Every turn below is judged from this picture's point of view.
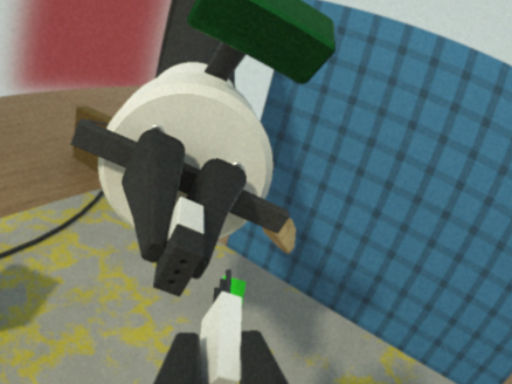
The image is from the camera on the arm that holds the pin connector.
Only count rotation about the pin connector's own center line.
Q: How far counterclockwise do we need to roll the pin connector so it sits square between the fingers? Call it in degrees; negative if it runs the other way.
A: +25
